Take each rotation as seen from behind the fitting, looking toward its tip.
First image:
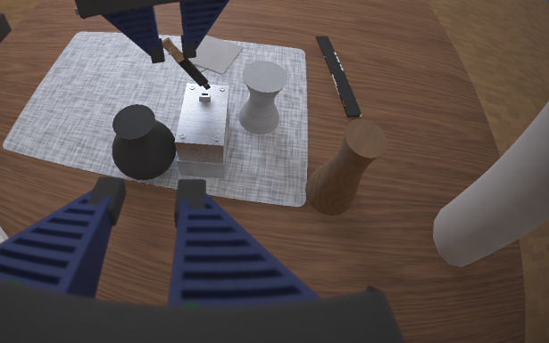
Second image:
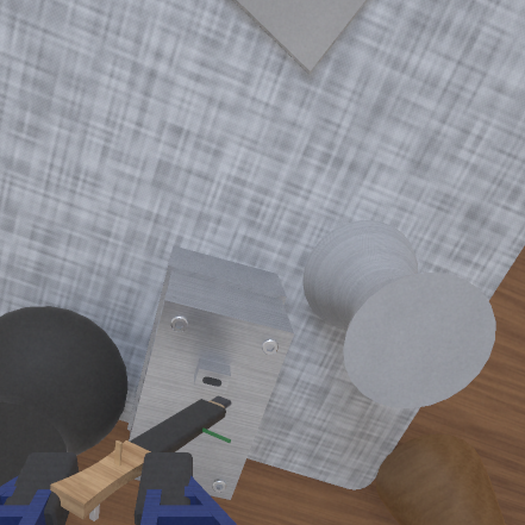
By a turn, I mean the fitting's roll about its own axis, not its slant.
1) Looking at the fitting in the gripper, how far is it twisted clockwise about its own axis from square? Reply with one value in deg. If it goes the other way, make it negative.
9
